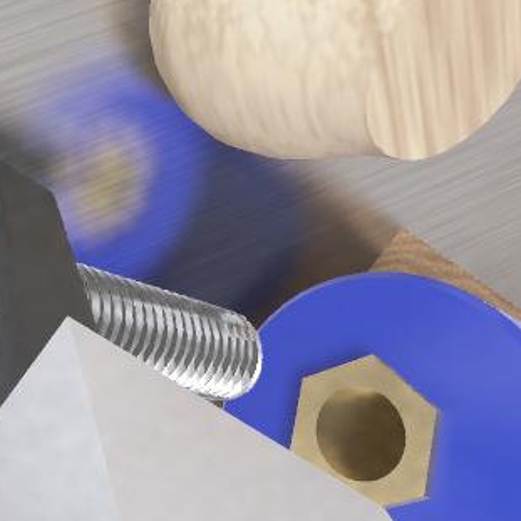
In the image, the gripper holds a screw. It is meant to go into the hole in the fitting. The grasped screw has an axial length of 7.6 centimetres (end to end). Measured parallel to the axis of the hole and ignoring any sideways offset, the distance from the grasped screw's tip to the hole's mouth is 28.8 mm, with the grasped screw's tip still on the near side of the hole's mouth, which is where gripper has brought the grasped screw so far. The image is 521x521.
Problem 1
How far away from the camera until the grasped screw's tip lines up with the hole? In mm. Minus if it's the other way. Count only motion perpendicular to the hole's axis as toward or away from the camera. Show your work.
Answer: Tip at (224, 355), hole at (359, 433)
Gap along the axis ≈ 28.8 mm
Pushed straight in, it lands at (309, 385)
Its miss has a component of 59.8 px further from the camera
Scale that way ≈ 5.23 px/mm
Offset = 59.8 / 5.23 = 11.4 mm
=> -11.4

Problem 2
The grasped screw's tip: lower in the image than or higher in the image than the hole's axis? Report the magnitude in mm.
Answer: higher, 5.5 mm

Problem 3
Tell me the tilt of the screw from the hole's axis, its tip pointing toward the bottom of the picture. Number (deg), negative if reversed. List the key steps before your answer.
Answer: Tip at (224, 355)
30 mm back along its center line: (119, 328)
If it were straight, that would be at (116, 317)
The difference has a component of 9.3 px toward the bottom of the picture
At about 6.41 px/mm, that's 9.3 / 6.41 = 1.5 mm
Its rear end leans asin(1.5 / 30) = 3° that way, so its tip points toward the top of the picture
=> -3

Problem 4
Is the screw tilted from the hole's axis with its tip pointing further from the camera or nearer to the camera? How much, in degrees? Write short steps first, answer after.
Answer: If it were straight, the screw would be seen about 35° from end-on
It's seen about 32° from end-on
Its rear end leans 35 - 32 = 3° nearer to the camera, so its tip points further from the camera
=> further, 3°

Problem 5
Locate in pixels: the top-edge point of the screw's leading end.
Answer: (233, 315)

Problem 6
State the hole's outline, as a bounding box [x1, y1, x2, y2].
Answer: [315, 386, 405, 481]

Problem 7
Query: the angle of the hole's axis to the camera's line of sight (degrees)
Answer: 27°

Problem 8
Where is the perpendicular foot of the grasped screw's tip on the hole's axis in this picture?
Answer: (273, 406)

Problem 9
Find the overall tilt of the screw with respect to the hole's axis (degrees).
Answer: 4°
